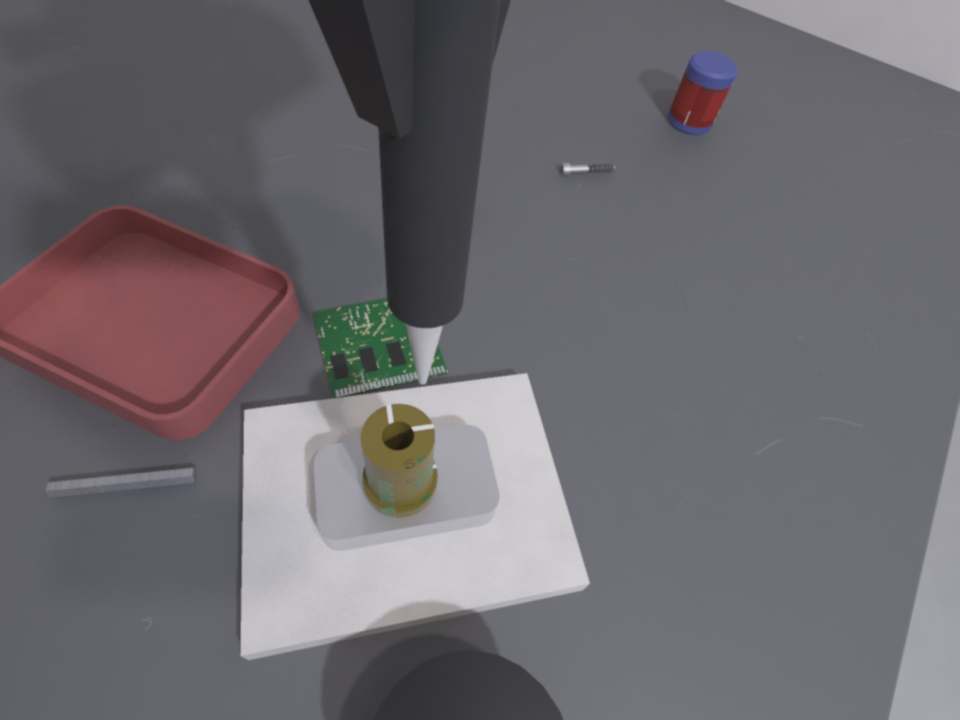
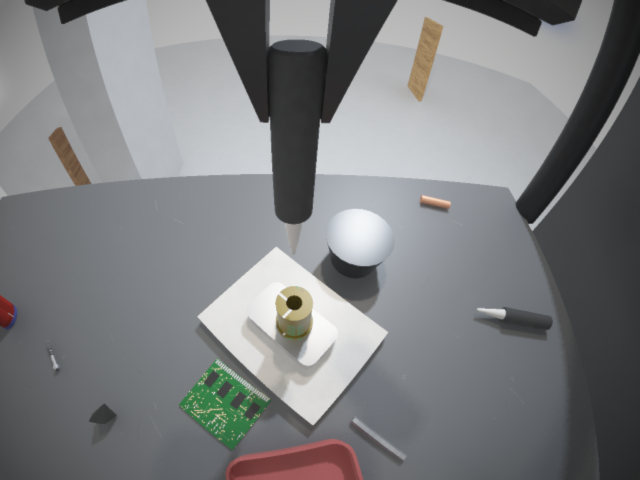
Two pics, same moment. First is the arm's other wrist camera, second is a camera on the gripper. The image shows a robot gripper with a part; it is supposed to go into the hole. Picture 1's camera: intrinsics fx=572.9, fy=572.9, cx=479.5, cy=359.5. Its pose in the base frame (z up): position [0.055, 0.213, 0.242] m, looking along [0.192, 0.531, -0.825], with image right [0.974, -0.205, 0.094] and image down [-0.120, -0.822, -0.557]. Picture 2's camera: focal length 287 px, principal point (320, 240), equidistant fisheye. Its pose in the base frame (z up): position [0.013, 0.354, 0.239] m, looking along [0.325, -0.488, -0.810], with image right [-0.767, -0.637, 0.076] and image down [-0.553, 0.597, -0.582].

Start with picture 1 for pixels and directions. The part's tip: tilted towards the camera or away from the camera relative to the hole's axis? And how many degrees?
0 degrees

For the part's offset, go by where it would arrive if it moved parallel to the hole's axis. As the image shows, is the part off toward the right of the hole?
Yes

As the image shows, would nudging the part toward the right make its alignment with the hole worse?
Yes

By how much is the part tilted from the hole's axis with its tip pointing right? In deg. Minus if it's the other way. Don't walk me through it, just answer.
0

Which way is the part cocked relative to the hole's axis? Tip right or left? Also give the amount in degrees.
0 degrees

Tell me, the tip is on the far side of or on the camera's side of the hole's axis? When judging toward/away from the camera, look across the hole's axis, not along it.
camera's side

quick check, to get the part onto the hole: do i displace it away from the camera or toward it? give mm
away from the camera, 6 mm
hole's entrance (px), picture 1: (398, 435)
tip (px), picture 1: (422, 380)
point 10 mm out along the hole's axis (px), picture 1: (397, 421)
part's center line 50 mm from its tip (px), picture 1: (427, 247)
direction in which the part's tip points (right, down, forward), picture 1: [-0.10, 0.55, 0.83]
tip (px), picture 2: (293, 253)
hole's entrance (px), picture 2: (294, 302)
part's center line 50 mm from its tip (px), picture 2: (293, 183)
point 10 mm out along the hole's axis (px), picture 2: (294, 296)
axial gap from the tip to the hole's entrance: 44 mm
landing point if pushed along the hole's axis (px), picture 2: (293, 289)
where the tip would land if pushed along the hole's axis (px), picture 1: (421, 451)
